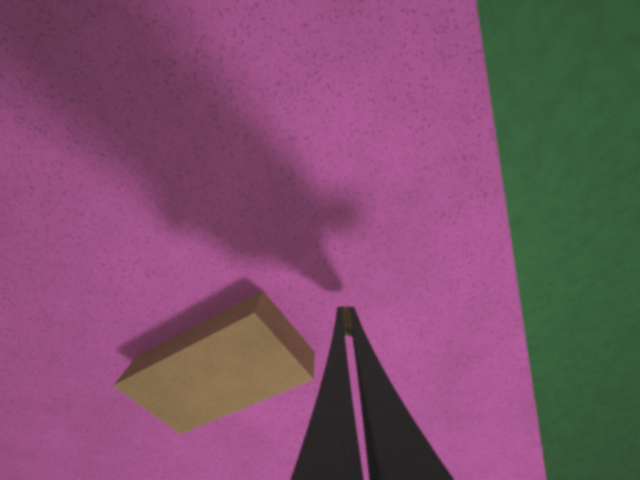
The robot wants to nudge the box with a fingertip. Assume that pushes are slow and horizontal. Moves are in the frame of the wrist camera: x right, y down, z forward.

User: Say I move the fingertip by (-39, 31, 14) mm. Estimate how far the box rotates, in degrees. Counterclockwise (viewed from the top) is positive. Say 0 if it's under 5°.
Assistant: 0

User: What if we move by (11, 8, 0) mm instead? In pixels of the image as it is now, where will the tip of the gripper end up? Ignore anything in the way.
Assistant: (363, 324)
